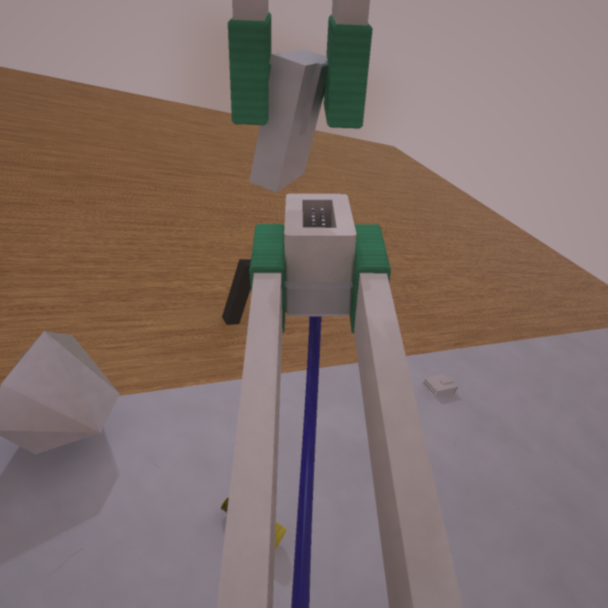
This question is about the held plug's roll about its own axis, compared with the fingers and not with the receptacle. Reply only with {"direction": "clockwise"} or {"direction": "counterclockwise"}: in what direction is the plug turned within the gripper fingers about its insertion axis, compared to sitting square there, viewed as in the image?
{"direction": "clockwise"}

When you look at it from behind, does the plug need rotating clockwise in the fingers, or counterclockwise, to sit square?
counterclockwise

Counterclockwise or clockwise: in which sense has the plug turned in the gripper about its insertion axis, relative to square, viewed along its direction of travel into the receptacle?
Clockwise

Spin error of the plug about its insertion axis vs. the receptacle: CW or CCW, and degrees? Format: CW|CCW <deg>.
CW 22

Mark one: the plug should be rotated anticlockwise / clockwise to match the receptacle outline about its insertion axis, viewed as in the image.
anticlockwise

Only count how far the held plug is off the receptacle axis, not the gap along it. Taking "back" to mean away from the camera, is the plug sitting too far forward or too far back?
too far back

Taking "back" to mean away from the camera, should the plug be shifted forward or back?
forward

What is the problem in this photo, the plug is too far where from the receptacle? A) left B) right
A

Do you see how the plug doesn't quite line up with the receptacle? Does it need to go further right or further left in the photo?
It needs to go further right.

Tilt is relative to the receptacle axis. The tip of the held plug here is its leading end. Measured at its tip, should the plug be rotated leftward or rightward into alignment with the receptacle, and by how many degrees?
Rightward, 13°

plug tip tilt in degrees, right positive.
-13

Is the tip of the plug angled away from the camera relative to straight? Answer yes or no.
yes
